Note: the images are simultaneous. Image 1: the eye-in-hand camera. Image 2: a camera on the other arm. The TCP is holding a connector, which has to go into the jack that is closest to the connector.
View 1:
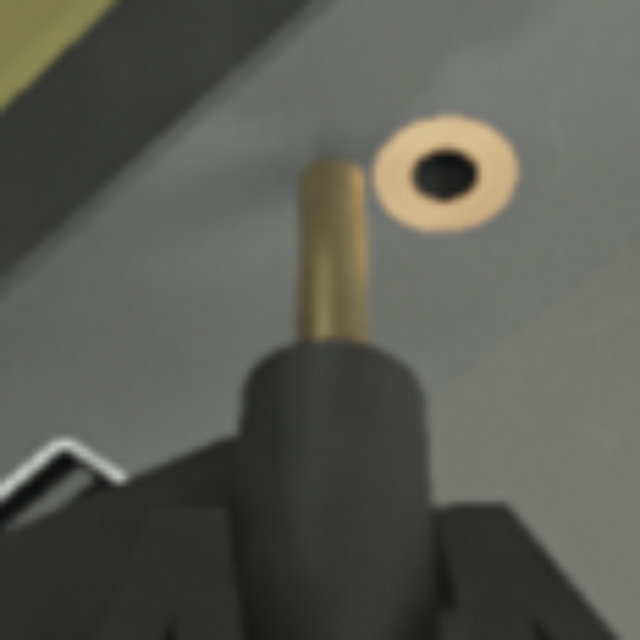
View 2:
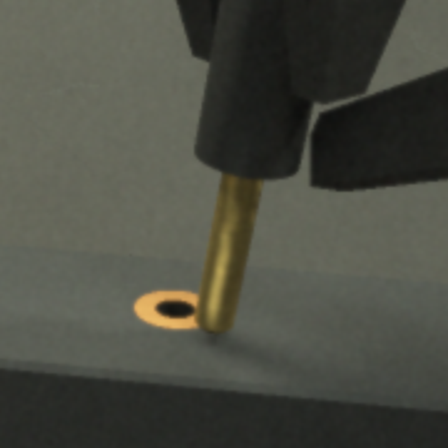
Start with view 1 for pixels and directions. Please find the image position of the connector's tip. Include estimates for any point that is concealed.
x=331, y=177

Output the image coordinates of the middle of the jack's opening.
x=445, y=174

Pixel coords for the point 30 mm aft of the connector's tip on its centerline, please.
x=333, y=593

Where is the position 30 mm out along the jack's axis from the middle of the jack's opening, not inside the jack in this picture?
x=523, y=558

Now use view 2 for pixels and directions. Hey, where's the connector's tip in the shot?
x=212, y=327

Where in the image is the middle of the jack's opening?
x=175, y=309

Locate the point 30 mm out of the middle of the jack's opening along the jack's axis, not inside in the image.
x=196, y=20

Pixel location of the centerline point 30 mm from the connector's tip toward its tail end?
x=272, y=31

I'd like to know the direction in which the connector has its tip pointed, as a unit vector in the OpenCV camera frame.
[-0.13, 0.84, 0.53]

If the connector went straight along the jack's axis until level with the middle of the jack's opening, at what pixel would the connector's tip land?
x=211, y=339

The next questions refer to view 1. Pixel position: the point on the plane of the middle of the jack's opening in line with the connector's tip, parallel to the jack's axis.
x=329, y=163

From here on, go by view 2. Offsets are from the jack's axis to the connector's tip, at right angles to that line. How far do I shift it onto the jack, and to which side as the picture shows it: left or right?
3.9 mm to the left

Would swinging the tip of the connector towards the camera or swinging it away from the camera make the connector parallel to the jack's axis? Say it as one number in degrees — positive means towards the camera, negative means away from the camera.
1

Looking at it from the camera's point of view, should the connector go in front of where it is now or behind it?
behind

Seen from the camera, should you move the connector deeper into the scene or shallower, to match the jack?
Deeper

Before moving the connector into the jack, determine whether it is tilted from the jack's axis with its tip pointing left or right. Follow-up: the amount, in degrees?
left, 6°

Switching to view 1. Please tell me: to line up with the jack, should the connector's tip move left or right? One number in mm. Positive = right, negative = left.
6.8

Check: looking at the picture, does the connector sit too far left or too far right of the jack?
Too far left
